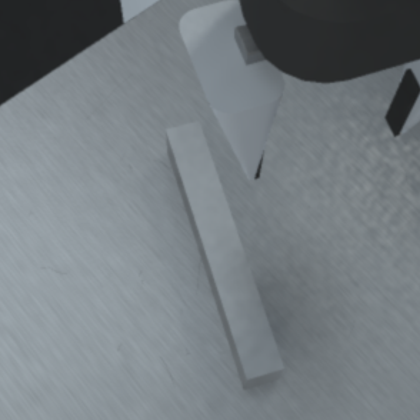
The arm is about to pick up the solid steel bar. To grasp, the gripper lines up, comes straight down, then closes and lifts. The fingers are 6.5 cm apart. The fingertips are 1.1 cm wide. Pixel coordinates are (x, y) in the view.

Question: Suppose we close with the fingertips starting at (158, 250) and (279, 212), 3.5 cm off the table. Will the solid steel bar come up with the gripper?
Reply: No.
